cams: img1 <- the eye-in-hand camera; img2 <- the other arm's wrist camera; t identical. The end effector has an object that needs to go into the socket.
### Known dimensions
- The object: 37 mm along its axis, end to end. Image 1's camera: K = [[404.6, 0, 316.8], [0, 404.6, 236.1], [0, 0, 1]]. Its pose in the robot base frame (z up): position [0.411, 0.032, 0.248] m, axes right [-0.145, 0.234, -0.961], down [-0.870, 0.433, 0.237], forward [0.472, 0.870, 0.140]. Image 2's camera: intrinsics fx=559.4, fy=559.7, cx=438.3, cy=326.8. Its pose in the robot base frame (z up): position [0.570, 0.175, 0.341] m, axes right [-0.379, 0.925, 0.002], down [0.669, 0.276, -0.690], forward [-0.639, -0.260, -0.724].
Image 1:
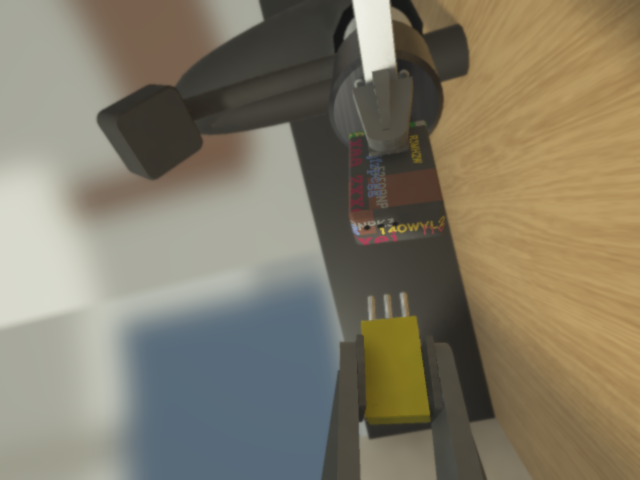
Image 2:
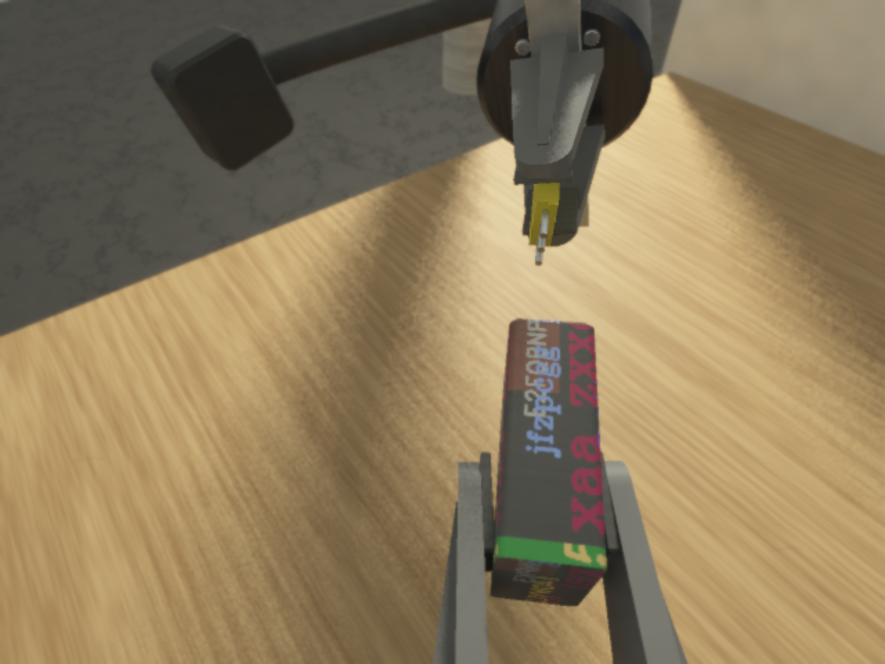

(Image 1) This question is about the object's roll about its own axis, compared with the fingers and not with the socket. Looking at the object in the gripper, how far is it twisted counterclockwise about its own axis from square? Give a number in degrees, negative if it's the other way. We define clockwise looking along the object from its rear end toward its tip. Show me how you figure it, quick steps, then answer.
Across its tip, its midline runs from [368, 298] to [406, 293]
Square in the fingers, that would run from [367, 295] to [406, 296]
So it's rolled about 13° counterclockwise
Answer: 13
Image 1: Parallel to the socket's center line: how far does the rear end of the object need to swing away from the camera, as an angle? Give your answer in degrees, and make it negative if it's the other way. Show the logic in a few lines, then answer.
If it were straight, the object would be seen about 57° from end-on
It's seen about 59° from end-on
Its rear end leans 59 - 57 = 2° farther from the camera, so its tip points closer to the camera
Answer: -2
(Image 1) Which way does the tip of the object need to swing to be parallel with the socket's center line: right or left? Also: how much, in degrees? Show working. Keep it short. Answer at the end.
Tip at [386, 295]
30 mm back along its center line: [395, 392]
If it were straight, that would be at [394, 391]
The difference has a component of 1.7 px right
At about 3.79 px/mm, that's 1.7 / 3.79 = 0.4 mm
Its rear end leans asin(0.4 / 30) = 1° that way, so its tip points left
Answer: Right, 1 degree
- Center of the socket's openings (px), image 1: [381, 226]
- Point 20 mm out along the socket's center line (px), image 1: [384, 270]
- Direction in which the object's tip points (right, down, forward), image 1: [0.03, -0.77, 0.63]
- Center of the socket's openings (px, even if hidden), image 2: [538, 342]
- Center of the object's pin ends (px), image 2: [541, 250]
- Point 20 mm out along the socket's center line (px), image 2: [539, 277]
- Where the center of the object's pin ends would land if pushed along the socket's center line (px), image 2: [539, 343]
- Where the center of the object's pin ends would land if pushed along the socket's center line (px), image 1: [381, 226]
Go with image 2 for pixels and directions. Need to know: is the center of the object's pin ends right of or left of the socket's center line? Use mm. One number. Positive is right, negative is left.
0.2
